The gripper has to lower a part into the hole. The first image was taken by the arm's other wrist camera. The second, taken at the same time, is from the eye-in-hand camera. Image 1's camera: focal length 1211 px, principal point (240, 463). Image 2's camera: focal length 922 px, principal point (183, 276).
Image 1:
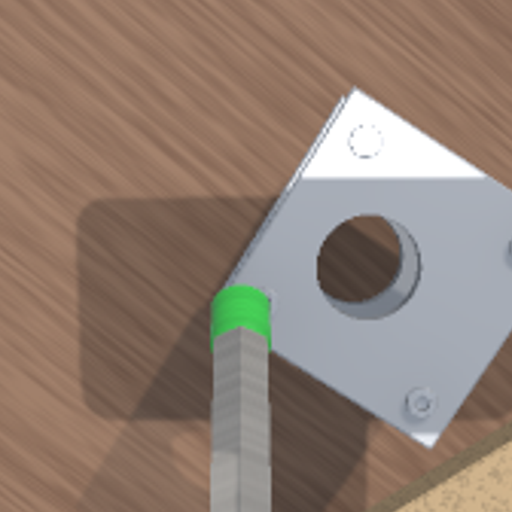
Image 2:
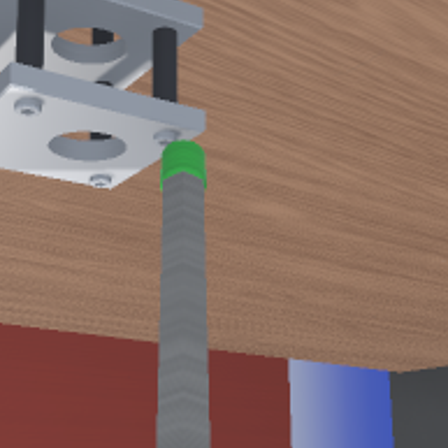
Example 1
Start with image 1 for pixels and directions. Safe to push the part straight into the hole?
No. Tilt the part's rear end 31° toward the top of the picture, pivoting on its leading end. Move the part 18.8 mm right and 4.9 mm toward the top of the picture. Then push it straight in.
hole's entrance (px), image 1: (368, 268)
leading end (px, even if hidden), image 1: (240, 304)
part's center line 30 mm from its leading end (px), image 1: (240, 448)
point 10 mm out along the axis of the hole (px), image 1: (375, 273)
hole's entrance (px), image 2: (87, 146)
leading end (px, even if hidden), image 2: (183, 154)
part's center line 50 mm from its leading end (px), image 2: (183, 356)
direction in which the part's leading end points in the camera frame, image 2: [0.00, -0.71, 0.71]
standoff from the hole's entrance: 3.7 mm
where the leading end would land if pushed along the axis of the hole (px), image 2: (183, 136)
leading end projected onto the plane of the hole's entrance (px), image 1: (240, 301)
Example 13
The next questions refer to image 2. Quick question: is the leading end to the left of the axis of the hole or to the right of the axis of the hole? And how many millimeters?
right, 18.5 mm
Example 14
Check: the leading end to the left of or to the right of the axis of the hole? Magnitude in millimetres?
right, 18.5 mm
